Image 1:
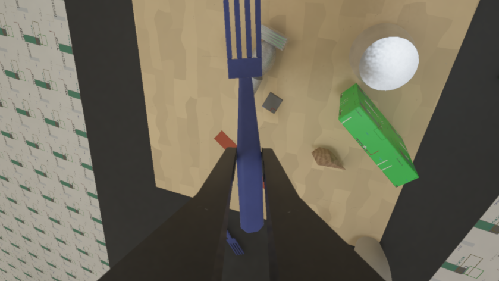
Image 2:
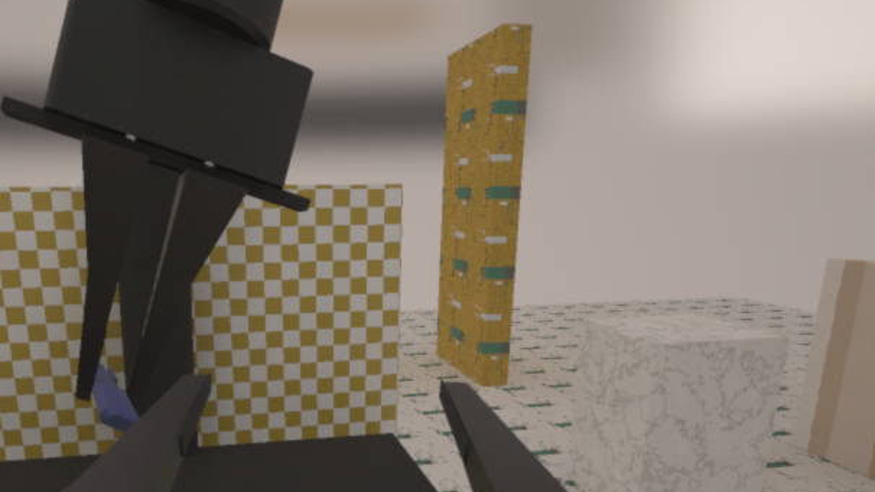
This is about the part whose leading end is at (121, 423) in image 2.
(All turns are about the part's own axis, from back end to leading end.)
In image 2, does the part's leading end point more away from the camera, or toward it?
toward
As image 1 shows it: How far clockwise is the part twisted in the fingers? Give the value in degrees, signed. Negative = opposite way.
-14
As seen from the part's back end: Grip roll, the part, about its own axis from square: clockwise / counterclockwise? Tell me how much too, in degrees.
counterclockwise, 14°
